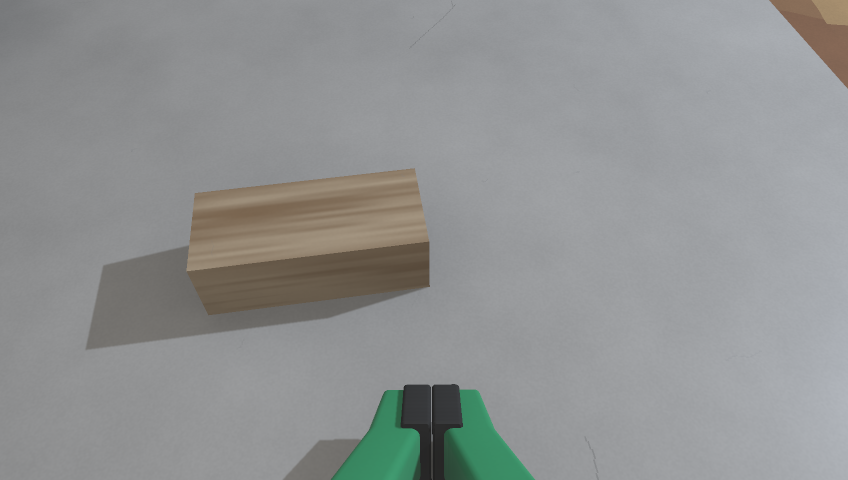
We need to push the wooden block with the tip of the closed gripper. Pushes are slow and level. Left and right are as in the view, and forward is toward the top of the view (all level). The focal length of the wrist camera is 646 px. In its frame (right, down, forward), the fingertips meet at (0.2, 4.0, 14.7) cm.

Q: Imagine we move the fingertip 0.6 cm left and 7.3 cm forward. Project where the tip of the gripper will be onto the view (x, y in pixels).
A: (410, 183)

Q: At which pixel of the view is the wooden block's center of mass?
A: (313, 240)

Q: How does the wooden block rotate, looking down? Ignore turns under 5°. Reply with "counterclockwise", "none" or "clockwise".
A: counterclockwise
